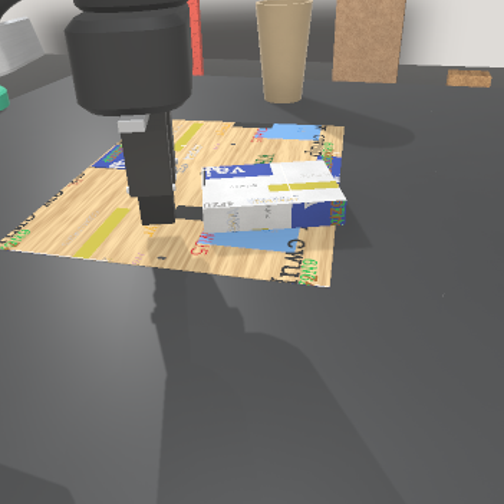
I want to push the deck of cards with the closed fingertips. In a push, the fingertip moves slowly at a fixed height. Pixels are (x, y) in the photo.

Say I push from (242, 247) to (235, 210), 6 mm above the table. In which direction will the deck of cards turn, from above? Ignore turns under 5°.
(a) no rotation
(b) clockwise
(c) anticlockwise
b
